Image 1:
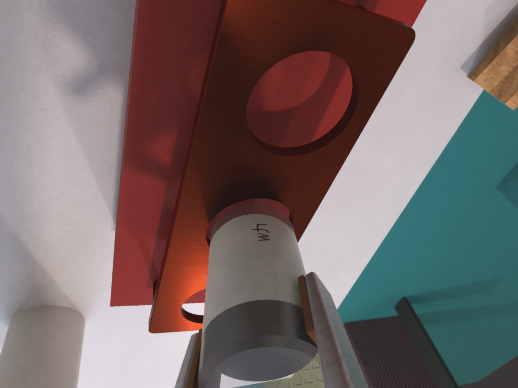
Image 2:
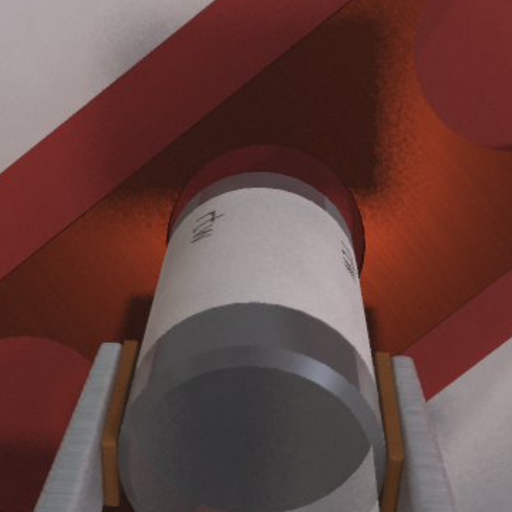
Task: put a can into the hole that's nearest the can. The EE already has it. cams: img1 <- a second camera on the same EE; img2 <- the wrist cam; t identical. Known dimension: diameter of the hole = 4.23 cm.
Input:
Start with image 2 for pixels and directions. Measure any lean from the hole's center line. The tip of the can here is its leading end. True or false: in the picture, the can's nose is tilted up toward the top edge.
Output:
True

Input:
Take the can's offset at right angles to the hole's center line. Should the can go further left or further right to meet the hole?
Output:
right

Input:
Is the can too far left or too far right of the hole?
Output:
left

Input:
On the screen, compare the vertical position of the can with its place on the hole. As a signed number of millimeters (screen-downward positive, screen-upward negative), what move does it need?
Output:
-1.7 mm

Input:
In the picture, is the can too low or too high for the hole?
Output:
It's too low in the picture.
